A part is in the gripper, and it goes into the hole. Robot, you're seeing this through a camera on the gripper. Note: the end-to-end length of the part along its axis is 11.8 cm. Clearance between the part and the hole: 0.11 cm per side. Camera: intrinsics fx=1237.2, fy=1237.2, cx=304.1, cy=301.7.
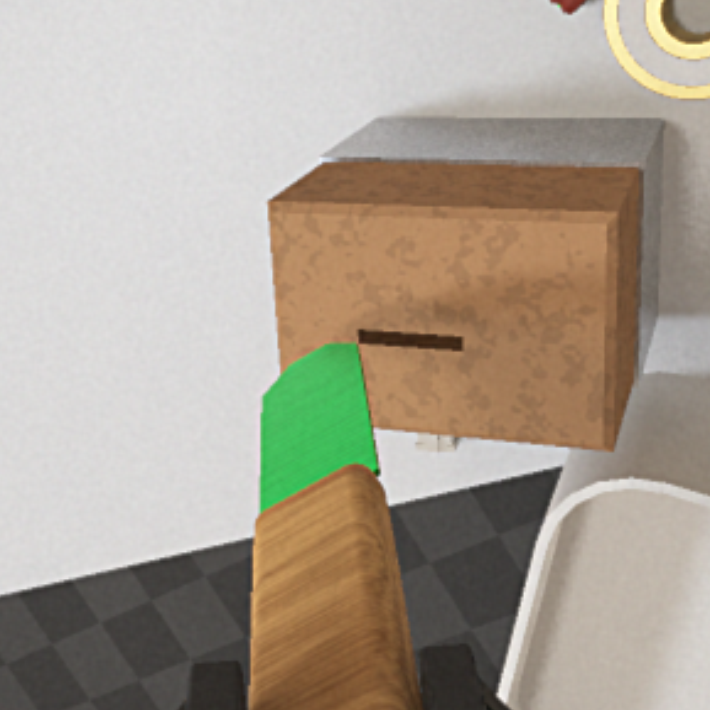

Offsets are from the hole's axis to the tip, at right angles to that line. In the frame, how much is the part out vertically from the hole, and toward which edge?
5.8 mm, toward the top edge
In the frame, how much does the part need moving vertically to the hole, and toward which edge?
5.8 mm, toward the bottom edge
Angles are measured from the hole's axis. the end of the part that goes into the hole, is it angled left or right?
left
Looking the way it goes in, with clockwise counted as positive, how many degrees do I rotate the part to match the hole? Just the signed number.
+27.6
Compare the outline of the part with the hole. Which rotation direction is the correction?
Clockwise
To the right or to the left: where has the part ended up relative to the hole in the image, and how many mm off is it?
To the left, 12.3 mm
